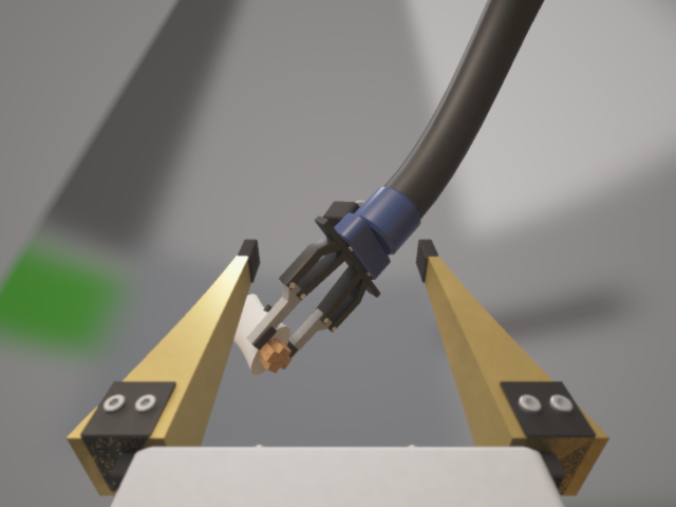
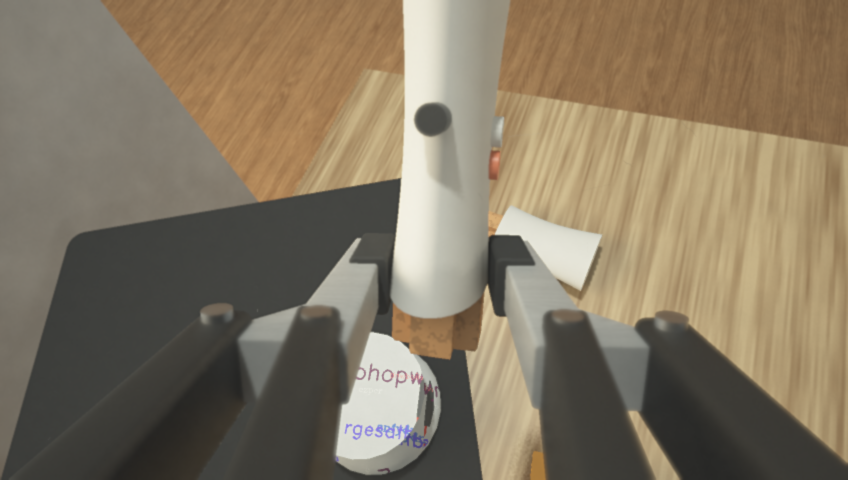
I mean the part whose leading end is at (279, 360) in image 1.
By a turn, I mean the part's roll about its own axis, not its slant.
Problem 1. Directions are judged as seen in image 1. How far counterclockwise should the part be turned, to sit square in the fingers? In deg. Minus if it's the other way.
-9
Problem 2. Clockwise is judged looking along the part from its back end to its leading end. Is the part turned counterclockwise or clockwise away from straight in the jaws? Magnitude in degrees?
clockwise, 9°
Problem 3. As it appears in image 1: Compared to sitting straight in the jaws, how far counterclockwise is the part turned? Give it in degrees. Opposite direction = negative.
9
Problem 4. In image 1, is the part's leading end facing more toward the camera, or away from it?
toward
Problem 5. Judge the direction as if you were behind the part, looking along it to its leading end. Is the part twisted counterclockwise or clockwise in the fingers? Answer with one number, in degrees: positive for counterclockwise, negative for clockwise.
-9
